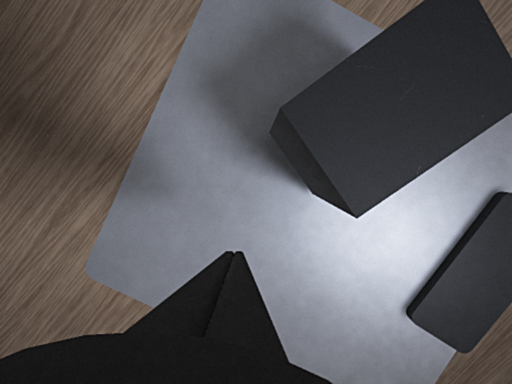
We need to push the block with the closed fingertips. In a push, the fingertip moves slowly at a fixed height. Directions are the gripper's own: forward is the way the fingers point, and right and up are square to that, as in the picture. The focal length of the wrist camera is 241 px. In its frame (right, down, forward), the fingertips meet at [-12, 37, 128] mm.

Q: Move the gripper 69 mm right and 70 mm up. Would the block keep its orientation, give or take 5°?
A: Yes.
